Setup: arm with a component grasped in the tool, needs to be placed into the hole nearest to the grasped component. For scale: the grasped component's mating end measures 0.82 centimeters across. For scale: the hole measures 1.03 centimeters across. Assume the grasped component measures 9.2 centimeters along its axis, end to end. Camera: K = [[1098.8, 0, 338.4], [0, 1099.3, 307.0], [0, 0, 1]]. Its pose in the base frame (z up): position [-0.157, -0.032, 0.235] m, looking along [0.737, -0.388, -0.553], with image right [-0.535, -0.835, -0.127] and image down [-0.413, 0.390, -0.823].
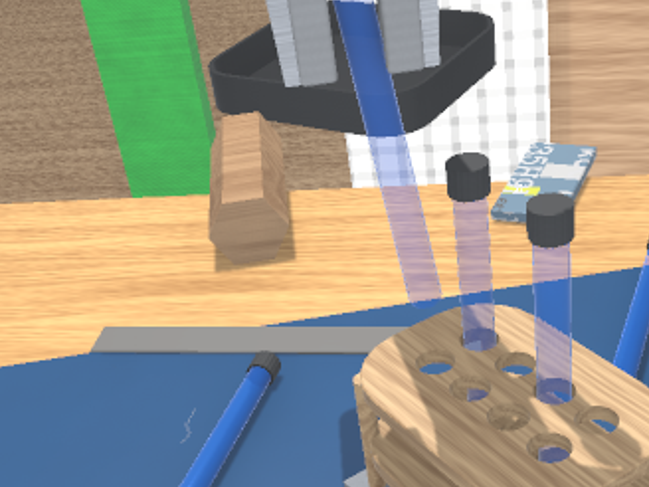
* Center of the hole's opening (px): (435, 361)
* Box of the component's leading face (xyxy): [411, 291, 441, 308]
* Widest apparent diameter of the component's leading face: 30 px
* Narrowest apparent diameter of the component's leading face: 16 px
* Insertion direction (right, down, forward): [0.13, 0.82, 0.55]
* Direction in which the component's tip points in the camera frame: [0.24, 0.81, 0.54]
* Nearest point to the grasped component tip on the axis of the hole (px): (429, 299)
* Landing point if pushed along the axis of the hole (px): (432, 362)
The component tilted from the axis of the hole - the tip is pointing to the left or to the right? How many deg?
Right, 7 degrees
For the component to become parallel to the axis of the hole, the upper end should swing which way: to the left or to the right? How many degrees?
Right, 7 degrees
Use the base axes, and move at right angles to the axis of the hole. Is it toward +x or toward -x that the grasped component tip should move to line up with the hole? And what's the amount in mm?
-x, 0.4 mm
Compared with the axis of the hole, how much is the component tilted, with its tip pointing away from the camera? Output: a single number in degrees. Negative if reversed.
0
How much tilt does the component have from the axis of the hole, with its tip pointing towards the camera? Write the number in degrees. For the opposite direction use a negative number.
0
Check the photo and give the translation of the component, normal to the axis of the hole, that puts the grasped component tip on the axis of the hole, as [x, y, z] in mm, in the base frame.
[-0.4, -0.6, 0.0]
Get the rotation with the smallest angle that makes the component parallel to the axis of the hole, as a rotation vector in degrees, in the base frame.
[5, -4, 0]
